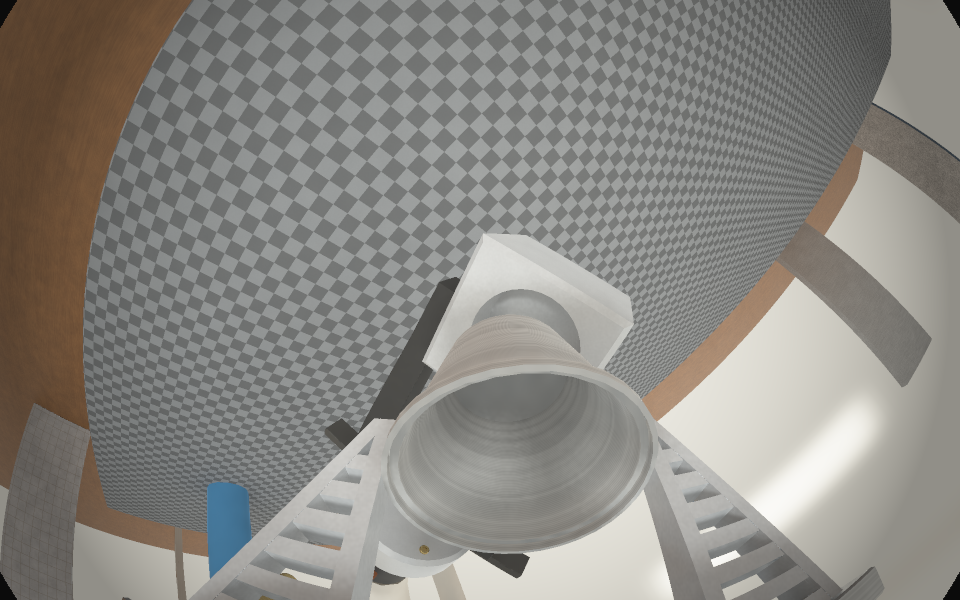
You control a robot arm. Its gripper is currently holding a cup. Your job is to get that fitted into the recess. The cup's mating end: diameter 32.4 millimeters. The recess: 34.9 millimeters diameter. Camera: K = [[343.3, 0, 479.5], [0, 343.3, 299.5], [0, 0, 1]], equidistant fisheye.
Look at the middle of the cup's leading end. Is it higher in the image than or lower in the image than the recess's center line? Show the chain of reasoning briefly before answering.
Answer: Leading end at (508, 373), recess at (522, 346)
Gap along the axis ≈ 16.4 mm
Pushed straight in, it lands at (526, 353)
Its miss has a component of 6.4 px down in the image
Scale that way ≈ 3.15 px/mm
Offset = 6.4 / 3.15 = 2.0 mm
Answer: lower
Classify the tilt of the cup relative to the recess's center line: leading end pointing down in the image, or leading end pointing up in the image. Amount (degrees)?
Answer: 8 deg up
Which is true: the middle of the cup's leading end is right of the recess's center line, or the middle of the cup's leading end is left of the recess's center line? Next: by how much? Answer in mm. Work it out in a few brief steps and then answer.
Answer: Leading end at (508, 373), recess at (522, 346)
Gap along the axis ≈ 16.4 mm
Pushed straight in, it lands at (526, 353)
Its miss has a component of 4.1 px right
Scale that way ≈ 3.22 px/mm
Offset = 4.1 / 3.22 = 1.3 mm
Answer: 1.3 mm right
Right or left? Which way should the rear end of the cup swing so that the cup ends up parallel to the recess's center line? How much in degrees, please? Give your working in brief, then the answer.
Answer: Leading end at (508, 373)
30 mm back along its center line: (519, 454)
If it were straight, that would be at (455, 430)
The difference has a component of 60.6 px right
At about 5.21 px/mm, that's 60.6 / 5.21 = 11.6 mm
Its rear end leans asin(11.6 / 30) = 23° that way, so its leading end points left
Answer: 23 deg left
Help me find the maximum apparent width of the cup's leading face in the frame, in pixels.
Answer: 124
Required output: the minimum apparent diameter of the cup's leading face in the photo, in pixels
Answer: 107
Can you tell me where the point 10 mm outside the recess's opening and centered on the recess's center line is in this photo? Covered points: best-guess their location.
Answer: (512, 357)
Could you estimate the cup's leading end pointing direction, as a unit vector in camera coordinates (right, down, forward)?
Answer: [0.01, -0.31, 0.95]
